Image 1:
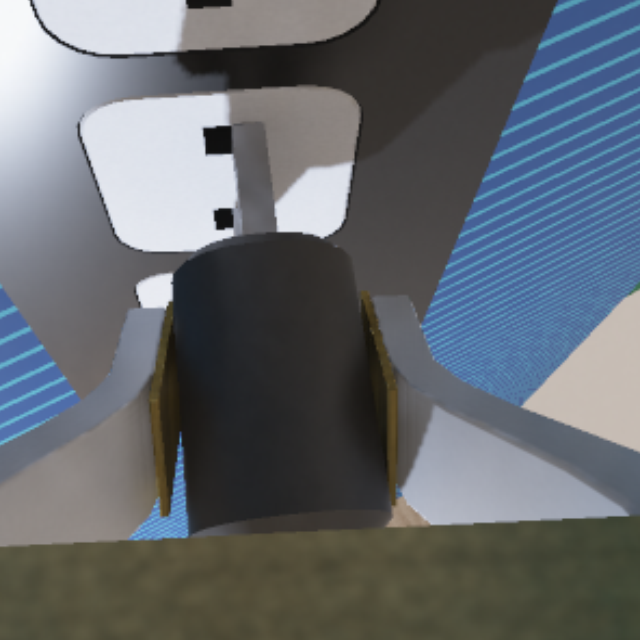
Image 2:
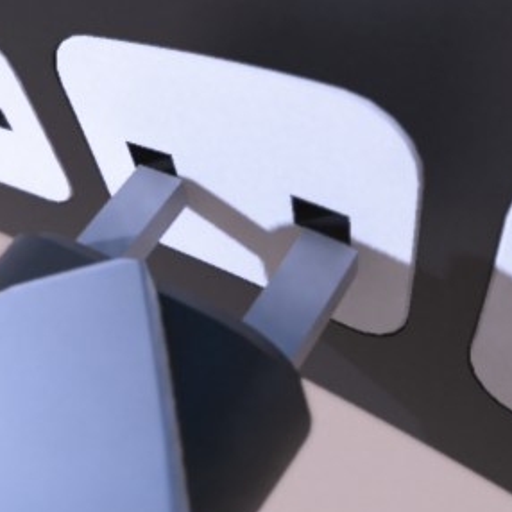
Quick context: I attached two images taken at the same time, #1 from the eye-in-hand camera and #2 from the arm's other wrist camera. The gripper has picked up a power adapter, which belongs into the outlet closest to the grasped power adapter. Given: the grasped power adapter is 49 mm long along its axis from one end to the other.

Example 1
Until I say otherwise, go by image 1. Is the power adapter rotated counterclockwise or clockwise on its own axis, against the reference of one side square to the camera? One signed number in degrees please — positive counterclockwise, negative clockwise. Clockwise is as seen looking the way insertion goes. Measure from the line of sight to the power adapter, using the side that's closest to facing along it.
-3

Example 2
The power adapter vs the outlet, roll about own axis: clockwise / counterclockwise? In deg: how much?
Clockwise, 2 degrees

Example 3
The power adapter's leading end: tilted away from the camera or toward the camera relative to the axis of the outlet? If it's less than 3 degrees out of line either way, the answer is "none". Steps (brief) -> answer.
If it were straight, the power adapter would be seen about 61° from end-on
It's seen about 61° from end-on
Its back end leans 61 - 61 = 0°
Answer: none

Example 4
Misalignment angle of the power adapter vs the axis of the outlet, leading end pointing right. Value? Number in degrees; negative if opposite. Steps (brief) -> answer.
Leading end at x=246, y=177
30 mm back along its center line: x=270, y=393
If it were straight, that would be at x=261, y=394
The difference has a component of 9.2 px right
At about 8.26 px/mm, that's 9.2 / 8.26 = 1.1 mm
Its back end leans asin(1.1 / 30) = 2° that way, so its leading end points left
Answer: -2

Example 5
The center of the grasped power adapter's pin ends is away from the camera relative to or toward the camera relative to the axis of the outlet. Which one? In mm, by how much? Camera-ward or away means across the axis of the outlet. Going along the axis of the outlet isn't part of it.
Toward, 1.5 mm

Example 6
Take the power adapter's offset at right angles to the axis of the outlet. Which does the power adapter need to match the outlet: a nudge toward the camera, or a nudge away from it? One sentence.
It needs a nudge away from the camera.

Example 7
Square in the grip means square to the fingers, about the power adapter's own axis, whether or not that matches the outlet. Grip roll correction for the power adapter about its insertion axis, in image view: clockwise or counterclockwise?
counterclockwise

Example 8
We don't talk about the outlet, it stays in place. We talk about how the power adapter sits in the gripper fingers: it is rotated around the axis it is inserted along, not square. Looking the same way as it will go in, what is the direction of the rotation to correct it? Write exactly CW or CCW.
CCW
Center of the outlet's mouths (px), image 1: x=226, y=182
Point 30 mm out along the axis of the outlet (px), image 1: x=238, y=397
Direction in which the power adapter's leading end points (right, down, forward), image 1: [-0.10, -0.89, 0.44]
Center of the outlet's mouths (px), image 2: x=231, y=187
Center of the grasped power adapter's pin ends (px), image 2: x=245, y=210
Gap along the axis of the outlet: 0.2 mm
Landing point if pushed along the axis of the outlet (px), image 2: x=246, y=209
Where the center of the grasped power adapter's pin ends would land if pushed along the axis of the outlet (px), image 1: x=246, y=176

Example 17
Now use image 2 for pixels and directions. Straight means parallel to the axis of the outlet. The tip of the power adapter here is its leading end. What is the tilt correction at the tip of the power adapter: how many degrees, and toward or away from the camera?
2° away from the camera

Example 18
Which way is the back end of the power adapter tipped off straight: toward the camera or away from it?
The back end is tipped away from the camera.
